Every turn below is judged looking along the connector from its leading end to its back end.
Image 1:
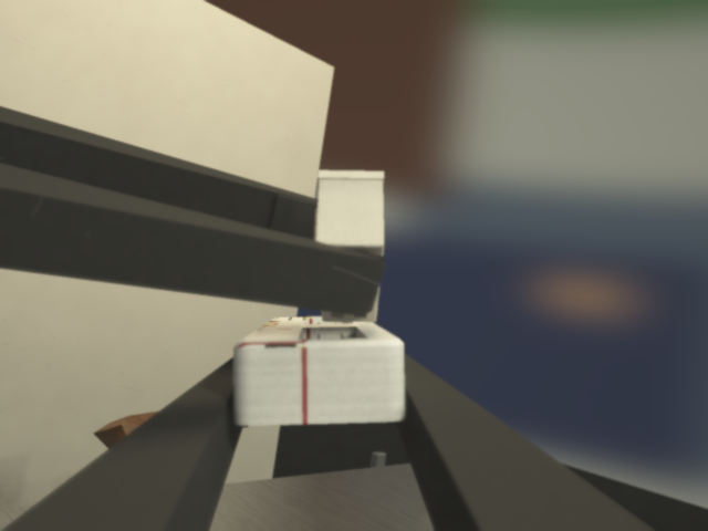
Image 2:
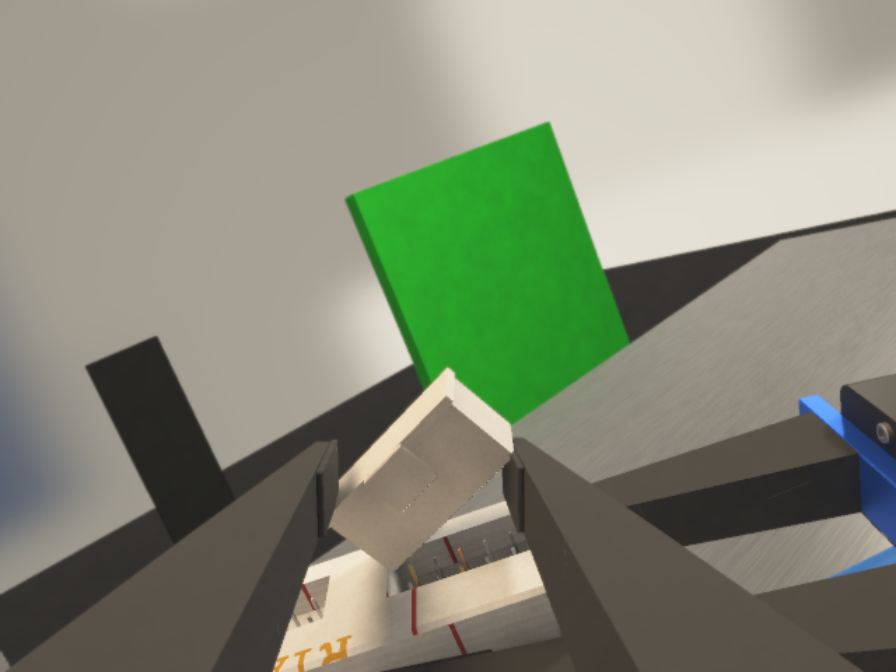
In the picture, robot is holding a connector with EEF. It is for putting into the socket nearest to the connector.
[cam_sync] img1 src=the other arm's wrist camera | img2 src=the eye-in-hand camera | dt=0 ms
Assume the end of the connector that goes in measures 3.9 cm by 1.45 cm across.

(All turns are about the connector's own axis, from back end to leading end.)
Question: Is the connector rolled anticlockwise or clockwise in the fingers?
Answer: Anticlockwise
